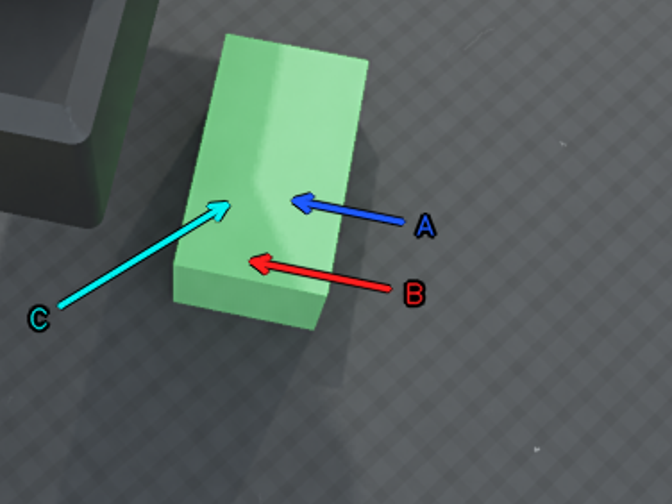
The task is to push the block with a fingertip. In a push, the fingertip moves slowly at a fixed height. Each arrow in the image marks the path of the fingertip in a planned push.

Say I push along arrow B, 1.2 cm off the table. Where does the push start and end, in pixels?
From (388, 288) to (252, 261)

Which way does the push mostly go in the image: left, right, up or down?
left

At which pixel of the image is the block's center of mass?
(270, 182)

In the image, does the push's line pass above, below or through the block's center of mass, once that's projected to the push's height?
Below it

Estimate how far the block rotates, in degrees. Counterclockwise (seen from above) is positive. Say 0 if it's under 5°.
-40
